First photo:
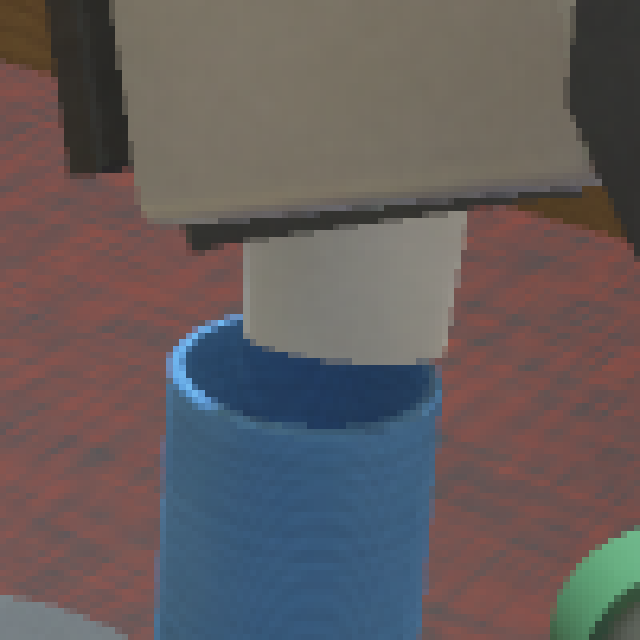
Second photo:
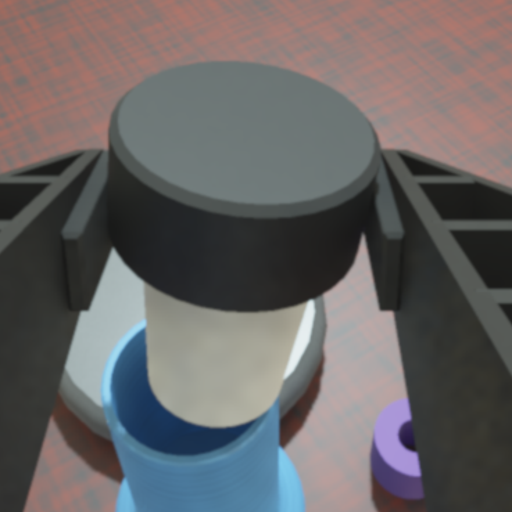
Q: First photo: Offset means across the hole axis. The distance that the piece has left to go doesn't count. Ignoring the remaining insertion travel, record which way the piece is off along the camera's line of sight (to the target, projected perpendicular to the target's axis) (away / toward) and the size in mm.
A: Away, 1.8 mm
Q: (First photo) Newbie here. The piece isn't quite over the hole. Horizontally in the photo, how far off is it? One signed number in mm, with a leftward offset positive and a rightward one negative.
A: -3.4 mm
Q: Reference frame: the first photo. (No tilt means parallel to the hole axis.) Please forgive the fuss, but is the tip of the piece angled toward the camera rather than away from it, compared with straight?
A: Yes
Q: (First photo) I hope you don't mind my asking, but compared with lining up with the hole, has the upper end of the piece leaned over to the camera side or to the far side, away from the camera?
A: Far side
